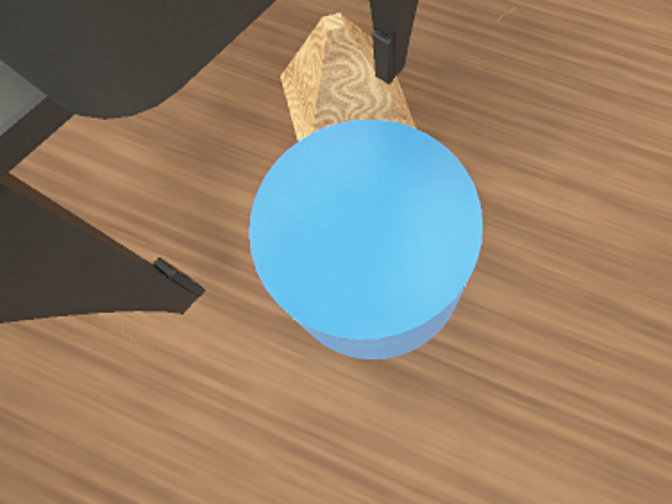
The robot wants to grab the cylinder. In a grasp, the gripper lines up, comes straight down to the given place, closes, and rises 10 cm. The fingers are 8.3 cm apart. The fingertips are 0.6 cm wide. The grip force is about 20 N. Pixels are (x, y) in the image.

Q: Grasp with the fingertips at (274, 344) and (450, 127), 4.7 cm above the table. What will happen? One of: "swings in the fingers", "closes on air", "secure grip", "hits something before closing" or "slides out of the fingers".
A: secure grip
